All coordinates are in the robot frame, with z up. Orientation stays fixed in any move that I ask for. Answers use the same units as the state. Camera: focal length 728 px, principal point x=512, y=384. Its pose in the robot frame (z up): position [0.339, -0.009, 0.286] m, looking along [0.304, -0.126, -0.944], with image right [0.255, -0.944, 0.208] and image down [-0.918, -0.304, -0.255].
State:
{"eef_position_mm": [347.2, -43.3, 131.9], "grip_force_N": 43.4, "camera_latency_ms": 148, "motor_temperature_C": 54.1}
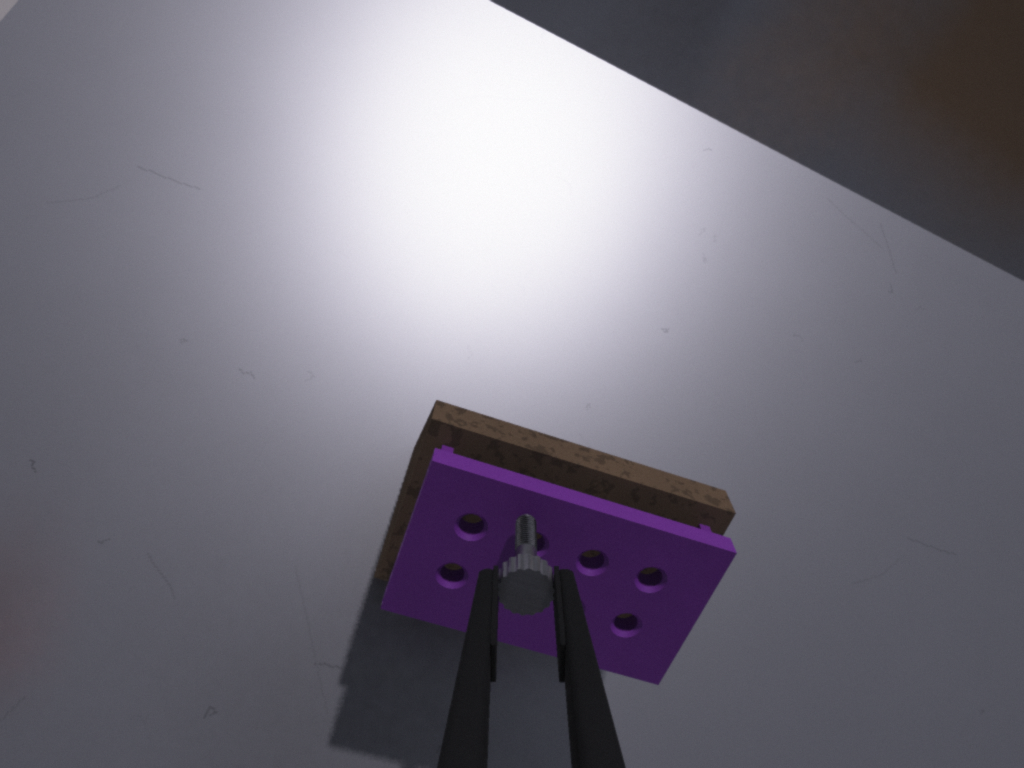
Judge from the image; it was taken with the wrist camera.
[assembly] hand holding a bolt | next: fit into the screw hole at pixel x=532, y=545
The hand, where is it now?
[347.2, -43.3, 131.9]
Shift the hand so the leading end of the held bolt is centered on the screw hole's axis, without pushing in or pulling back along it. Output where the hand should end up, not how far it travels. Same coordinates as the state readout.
[342.1, -47.4, 127.4]
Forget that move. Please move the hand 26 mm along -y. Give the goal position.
[347.2, -69.3, 131.9]
